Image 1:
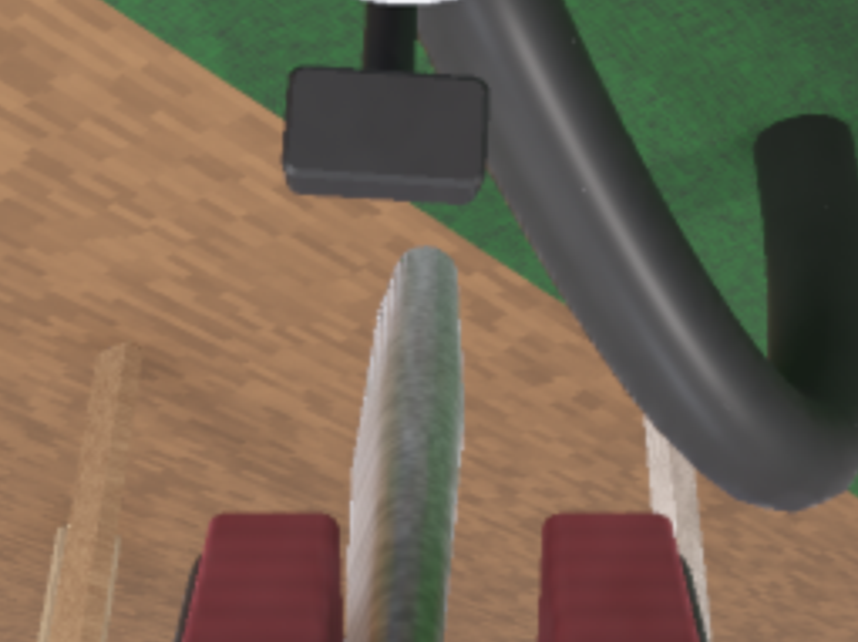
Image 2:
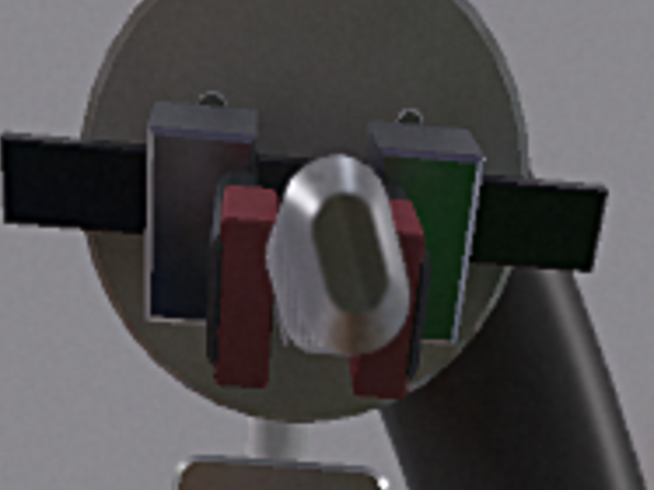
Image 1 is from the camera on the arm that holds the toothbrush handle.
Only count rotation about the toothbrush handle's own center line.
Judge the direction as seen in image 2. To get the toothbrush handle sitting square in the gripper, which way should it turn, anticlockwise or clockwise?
clockwise
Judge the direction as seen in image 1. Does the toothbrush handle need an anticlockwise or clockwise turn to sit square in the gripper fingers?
anticlockwise
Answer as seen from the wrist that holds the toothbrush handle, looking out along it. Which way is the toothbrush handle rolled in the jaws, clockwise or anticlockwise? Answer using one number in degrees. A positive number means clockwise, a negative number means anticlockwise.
21
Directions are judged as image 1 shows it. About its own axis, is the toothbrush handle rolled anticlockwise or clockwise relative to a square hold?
clockwise
